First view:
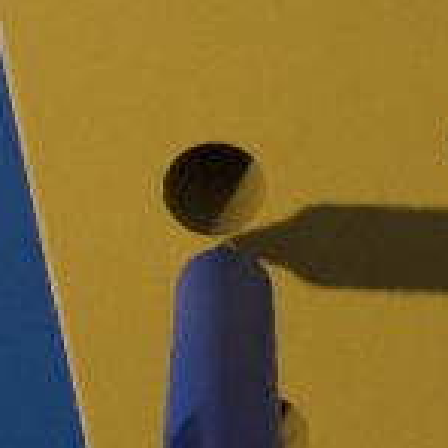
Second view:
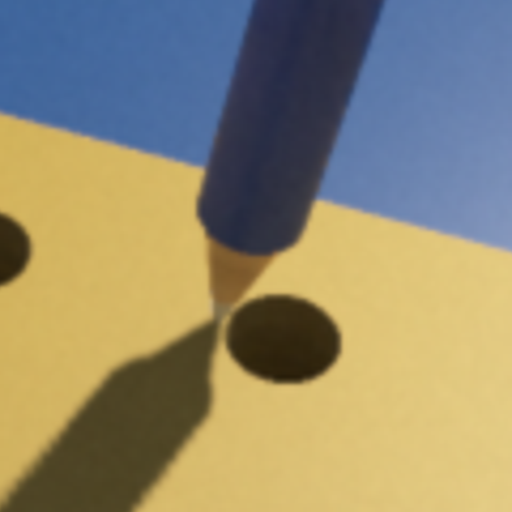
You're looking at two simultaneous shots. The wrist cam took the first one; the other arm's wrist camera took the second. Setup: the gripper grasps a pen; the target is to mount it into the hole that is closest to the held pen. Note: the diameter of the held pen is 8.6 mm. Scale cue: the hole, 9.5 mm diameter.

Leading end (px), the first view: [224, 243]
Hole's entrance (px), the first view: [214, 189]
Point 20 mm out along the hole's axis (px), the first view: [222, 291]
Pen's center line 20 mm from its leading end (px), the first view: [223, 323]
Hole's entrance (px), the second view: [282, 338]
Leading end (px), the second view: [217, 318]
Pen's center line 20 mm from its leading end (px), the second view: [270, 150]
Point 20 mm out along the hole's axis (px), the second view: [308, 165]
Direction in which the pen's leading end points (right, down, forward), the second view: [-0.12, 0.65, 0.75]
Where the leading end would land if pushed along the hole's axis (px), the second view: [217, 319]
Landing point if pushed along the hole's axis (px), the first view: [224, 242]
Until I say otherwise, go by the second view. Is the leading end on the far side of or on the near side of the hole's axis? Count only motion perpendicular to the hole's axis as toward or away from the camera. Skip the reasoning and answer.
Far side
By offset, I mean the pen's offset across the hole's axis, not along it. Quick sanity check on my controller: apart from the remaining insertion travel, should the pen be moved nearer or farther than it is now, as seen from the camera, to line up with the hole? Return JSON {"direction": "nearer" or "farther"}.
{"direction": "nearer"}
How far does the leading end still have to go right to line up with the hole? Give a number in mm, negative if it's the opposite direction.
5.4
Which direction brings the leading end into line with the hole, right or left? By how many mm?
Right, 5.4 mm
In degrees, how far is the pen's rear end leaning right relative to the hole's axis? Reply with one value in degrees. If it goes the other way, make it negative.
7
